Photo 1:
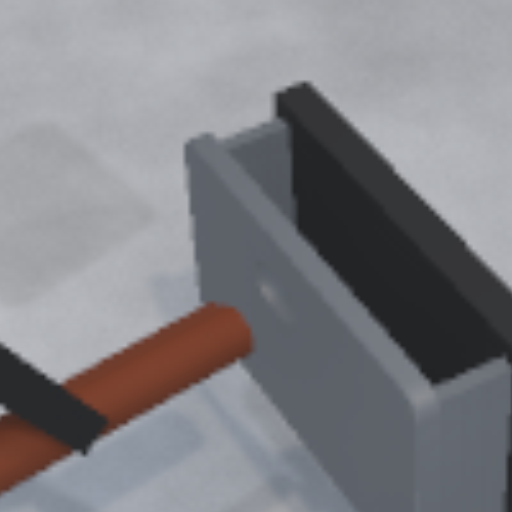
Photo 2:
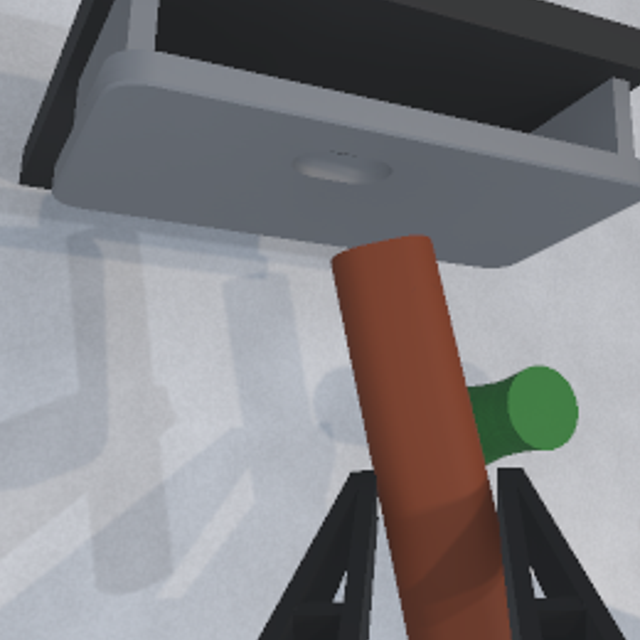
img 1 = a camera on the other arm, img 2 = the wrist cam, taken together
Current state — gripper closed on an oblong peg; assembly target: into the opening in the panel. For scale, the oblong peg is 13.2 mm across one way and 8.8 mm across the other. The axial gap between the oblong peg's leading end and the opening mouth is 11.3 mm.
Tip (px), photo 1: (228, 329)
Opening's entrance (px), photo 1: (275, 293)
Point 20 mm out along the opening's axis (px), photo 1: (166, 339)
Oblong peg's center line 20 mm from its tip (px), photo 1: (127, 384)
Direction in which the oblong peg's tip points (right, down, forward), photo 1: [0.75, -0.46, 0.48]
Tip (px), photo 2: (381, 251)
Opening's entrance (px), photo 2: (342, 168)
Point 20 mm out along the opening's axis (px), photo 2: (339, 317)
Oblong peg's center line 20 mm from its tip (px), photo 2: (415, 405)
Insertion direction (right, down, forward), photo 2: [-0.02, -0.94, 0.34]
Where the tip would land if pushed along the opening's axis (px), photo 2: (381, 169)
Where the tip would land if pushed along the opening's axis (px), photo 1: (289, 302)

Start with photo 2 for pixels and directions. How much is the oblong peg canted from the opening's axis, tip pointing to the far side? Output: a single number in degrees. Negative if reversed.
0

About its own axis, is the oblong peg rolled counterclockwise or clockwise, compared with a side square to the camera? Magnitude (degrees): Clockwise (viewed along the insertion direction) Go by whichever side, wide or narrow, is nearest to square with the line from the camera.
Clockwise, 1°

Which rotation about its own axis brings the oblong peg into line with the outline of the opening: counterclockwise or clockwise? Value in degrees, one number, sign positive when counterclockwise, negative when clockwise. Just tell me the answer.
-28

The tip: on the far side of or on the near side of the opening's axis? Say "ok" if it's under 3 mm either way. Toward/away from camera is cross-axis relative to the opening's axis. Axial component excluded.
ok

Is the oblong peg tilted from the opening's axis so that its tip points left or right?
Left

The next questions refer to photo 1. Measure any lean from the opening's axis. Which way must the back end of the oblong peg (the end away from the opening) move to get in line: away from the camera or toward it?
Away from the camera

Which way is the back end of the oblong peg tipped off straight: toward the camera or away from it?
The back end is tipped toward the camera.
